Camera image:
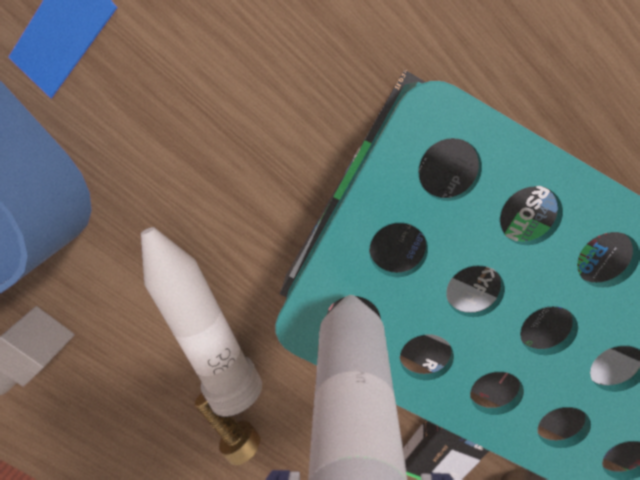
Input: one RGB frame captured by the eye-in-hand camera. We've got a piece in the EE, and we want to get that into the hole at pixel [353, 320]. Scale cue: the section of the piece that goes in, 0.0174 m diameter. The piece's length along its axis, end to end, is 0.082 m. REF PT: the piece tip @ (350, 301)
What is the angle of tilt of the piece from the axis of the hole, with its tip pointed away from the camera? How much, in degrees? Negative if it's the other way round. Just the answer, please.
-5.6
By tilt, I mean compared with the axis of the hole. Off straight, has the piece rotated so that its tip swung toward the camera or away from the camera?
Toward the camera
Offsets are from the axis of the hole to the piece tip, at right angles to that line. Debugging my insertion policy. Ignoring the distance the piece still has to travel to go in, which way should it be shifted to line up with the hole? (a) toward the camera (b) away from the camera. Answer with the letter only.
b
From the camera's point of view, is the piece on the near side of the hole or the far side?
The near side.
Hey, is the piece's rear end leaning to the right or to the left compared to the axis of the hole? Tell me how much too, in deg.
right, 1.5 degrees
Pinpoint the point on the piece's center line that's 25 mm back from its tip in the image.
(352, 355)
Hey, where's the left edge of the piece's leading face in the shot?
(343, 301)
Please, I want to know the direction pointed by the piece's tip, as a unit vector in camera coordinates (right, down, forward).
[0.03, -0.42, 0.91]
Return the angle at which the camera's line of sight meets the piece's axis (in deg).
32.5 degrees
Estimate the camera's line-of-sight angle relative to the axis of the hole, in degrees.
29.3 degrees
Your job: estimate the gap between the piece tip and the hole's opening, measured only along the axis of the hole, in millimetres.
8.3 mm
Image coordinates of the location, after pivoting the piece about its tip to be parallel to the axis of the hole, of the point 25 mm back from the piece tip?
(350, 347)
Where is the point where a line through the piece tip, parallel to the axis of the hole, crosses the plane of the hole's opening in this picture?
(350, 289)
